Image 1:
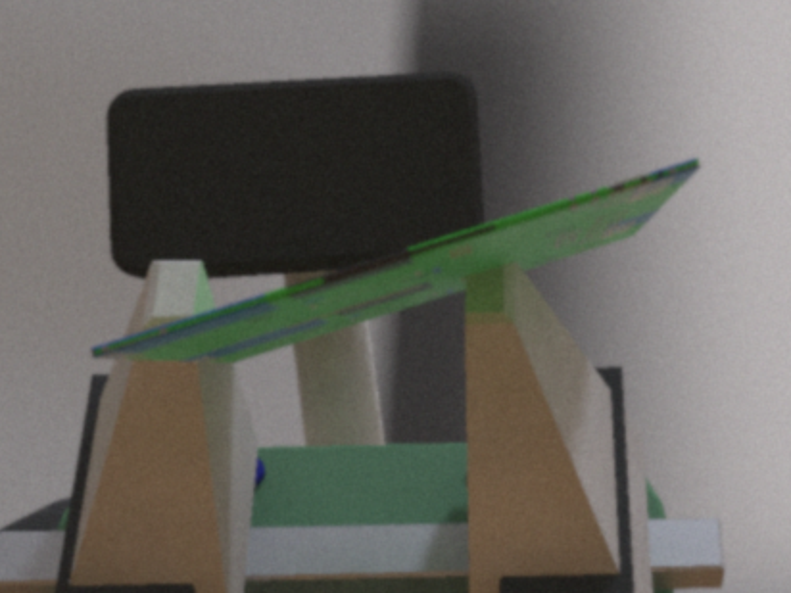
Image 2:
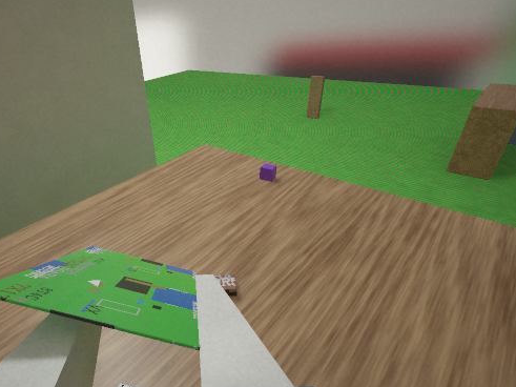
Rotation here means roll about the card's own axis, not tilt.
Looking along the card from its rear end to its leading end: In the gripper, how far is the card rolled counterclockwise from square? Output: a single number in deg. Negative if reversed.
-17

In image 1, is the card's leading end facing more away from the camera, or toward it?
toward

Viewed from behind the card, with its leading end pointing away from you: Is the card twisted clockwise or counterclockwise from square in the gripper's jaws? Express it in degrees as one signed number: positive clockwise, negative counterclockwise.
17

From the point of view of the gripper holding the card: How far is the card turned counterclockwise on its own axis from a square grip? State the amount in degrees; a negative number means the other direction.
-17

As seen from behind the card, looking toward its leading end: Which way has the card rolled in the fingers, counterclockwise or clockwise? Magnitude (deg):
clockwise, 17°
